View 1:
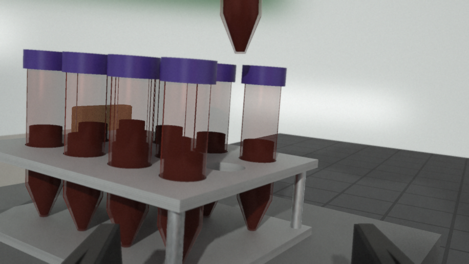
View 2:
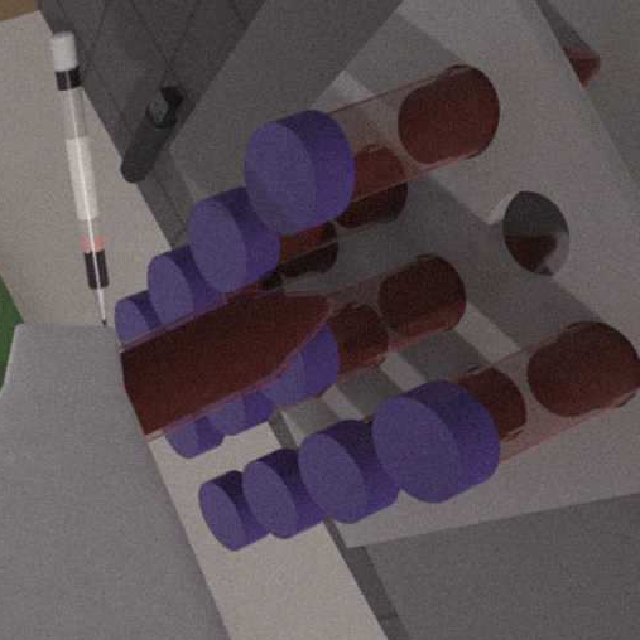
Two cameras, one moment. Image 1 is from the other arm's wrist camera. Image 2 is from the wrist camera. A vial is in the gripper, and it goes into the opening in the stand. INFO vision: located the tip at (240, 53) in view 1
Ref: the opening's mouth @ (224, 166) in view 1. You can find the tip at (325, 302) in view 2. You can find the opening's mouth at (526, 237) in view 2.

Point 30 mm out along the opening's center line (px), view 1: (229, 87)
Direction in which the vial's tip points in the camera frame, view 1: [-0.01, 0.99, 0.14]
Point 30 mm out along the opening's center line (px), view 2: (388, 295)
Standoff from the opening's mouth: 42.6 mm
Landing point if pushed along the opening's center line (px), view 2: (527, 219)
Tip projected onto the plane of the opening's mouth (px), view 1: (232, 166)
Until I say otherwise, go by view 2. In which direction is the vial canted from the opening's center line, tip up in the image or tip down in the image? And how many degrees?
Up, 3°
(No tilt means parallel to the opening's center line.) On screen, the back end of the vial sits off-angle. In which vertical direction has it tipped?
Down
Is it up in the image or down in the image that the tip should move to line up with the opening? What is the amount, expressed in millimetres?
Down, 2.8 mm
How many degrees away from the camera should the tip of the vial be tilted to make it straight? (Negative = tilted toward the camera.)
2°
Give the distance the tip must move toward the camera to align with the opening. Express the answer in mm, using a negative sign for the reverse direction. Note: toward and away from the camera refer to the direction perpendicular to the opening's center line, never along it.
-1.5
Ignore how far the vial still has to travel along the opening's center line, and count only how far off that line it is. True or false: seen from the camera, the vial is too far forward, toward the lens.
True
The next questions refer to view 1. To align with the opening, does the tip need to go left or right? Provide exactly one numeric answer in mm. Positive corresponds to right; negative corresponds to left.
-3.0
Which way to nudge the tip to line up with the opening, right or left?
Left
